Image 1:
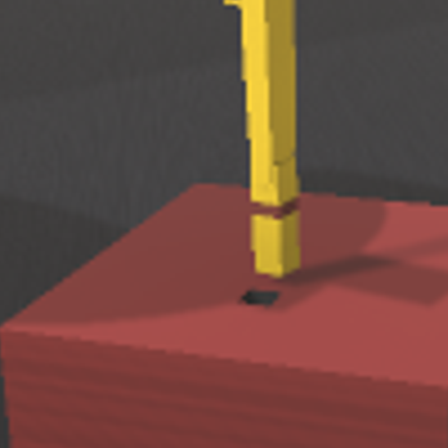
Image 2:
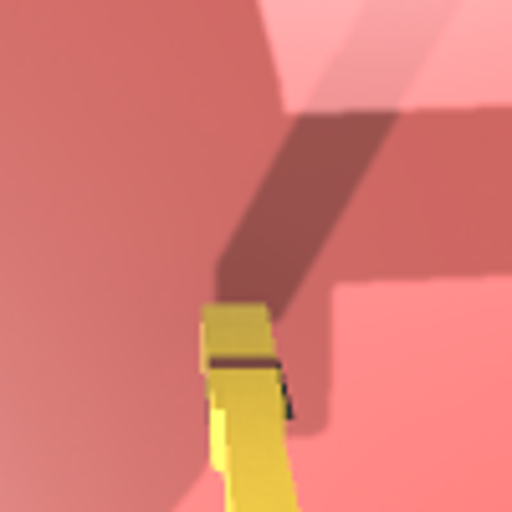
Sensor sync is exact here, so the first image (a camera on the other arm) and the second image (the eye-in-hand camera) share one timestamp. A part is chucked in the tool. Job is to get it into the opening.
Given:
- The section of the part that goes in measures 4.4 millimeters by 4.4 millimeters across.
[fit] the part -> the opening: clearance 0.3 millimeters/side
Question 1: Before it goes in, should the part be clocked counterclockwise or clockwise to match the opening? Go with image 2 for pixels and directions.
counterclockwise
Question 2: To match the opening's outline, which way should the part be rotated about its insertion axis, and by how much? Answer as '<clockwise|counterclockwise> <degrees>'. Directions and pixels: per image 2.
counterclockwise 12.9
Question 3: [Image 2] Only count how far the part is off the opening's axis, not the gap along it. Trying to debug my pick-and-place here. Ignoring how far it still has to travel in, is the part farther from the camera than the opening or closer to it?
Closer
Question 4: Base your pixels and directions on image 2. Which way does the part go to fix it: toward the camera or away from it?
Away from the camera, 6.1 mm.
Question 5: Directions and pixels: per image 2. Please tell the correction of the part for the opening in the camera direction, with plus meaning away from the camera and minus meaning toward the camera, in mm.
+6.1 mm
